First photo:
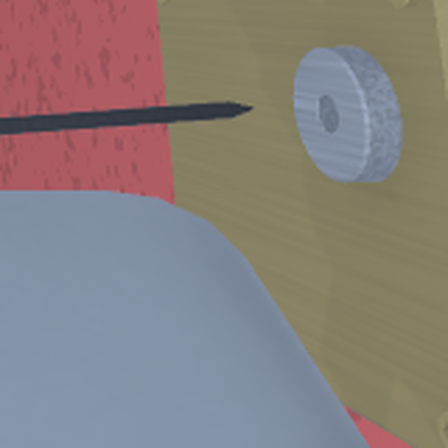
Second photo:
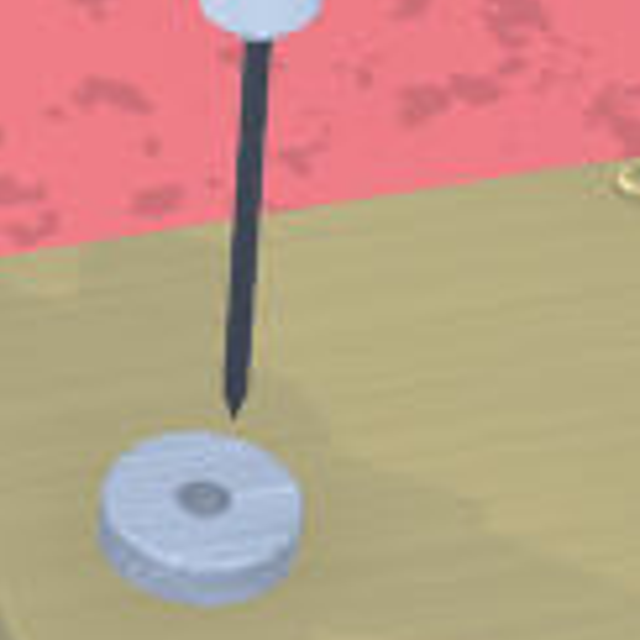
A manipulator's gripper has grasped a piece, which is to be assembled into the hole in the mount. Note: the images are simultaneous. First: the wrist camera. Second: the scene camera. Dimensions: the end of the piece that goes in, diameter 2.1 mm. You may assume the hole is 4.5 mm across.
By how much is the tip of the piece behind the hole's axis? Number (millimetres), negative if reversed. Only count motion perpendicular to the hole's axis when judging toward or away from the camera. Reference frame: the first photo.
+1
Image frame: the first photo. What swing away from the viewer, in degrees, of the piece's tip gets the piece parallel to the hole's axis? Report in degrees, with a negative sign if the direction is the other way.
-4
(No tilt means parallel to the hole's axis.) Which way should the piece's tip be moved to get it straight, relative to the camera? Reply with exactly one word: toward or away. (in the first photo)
toward
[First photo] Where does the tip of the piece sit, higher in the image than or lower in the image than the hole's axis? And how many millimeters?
higher, 1 mm
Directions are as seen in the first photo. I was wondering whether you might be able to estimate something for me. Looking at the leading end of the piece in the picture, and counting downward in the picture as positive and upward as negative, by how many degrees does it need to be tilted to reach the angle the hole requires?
+2°
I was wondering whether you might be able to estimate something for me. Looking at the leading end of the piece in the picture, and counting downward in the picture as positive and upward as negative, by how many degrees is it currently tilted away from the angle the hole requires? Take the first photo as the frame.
-2°
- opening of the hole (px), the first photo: [327, 114]
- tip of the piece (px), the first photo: [252, 108]
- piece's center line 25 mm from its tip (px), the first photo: [65, 121]
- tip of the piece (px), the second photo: [233, 418]
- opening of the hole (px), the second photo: [203, 496]
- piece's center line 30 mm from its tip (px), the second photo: [253, 114]
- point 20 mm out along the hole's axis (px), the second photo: [233, 307]
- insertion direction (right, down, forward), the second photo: [-0.01, 0.65, 0.76]
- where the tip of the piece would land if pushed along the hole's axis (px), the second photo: [220, 501]
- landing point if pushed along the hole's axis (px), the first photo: [321, 106]
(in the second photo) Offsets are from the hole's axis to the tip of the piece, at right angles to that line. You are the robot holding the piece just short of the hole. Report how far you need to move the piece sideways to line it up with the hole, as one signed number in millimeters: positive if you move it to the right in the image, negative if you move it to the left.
-1 mm
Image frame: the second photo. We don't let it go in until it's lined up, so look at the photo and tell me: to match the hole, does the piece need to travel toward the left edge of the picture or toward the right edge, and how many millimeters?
Toward the left edge, 1 mm
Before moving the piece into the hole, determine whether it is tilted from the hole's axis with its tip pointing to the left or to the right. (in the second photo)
right
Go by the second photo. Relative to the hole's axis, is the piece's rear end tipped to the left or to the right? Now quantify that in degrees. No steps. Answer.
left, 4°
